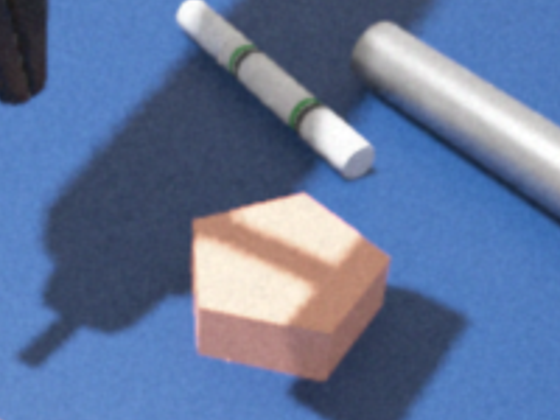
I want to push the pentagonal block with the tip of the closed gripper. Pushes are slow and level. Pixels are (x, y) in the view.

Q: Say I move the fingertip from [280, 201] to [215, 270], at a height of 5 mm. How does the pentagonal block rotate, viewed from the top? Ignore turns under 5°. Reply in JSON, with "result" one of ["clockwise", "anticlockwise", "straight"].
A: {"result": "anticlockwise"}
